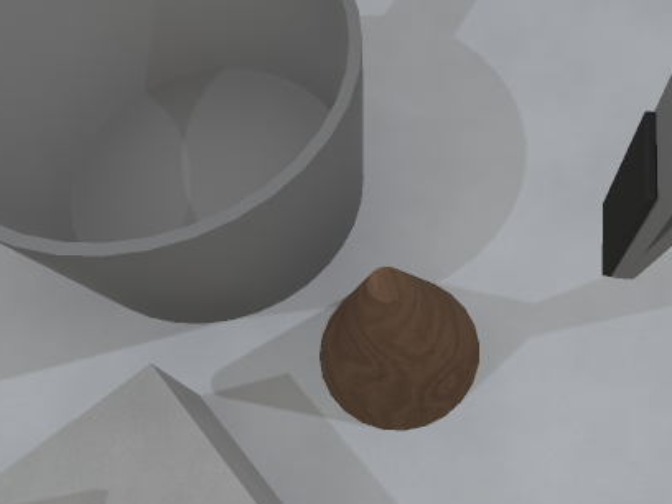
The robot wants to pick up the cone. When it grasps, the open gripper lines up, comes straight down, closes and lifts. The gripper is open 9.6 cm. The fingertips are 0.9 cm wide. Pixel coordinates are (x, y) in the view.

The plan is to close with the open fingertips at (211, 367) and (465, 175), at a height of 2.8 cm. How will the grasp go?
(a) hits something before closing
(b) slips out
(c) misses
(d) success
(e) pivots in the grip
c
